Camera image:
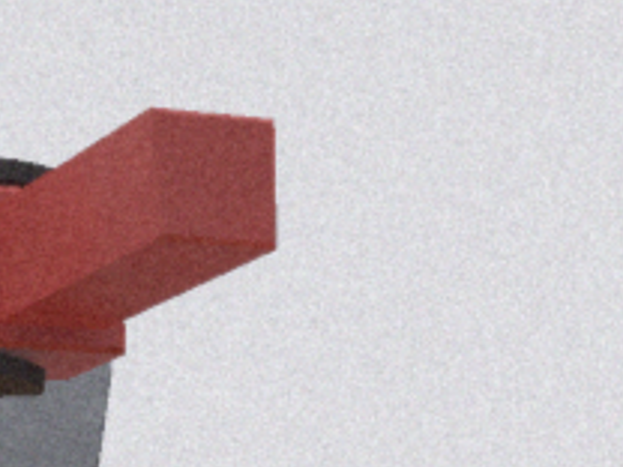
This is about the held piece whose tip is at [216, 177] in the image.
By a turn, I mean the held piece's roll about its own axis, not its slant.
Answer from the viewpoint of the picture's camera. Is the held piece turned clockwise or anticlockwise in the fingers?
anticlockwise
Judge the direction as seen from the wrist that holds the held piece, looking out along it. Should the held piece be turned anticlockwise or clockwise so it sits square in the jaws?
anticlockwise
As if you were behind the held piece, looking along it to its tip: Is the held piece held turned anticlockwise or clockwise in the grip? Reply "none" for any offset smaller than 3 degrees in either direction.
clockwise
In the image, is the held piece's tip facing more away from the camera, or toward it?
toward
